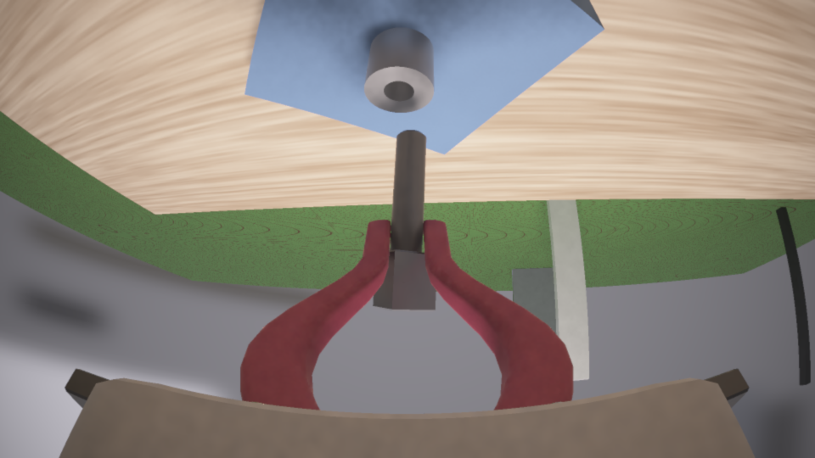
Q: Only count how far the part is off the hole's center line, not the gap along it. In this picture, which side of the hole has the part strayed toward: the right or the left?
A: It has strayed toward the right.
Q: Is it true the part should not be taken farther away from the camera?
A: Yes
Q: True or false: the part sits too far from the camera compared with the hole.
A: True
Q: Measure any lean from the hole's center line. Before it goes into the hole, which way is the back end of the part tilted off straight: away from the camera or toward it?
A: The back end is tilted 10.4° away from the camera.
